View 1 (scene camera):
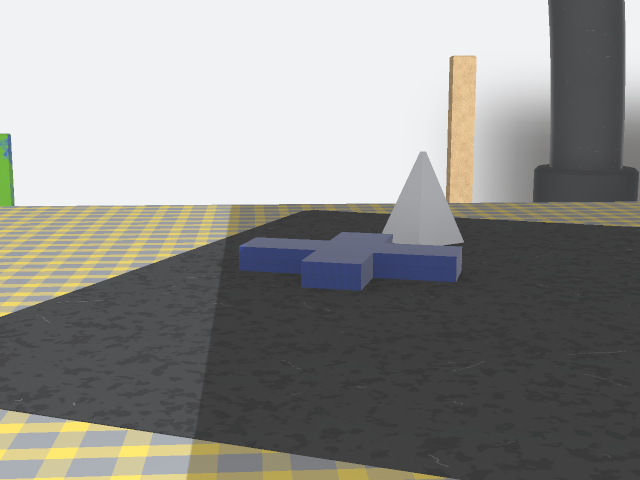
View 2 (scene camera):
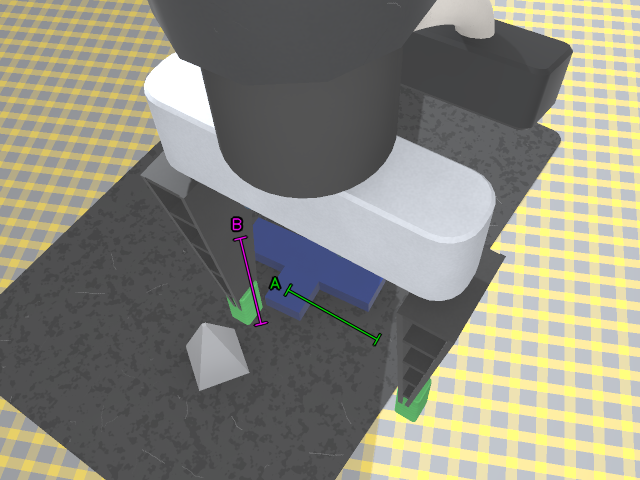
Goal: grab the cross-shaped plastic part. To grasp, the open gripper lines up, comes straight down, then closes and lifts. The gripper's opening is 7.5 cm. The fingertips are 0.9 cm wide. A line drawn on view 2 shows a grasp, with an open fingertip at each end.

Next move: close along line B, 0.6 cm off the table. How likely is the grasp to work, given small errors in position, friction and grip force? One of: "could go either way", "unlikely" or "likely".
unlikely
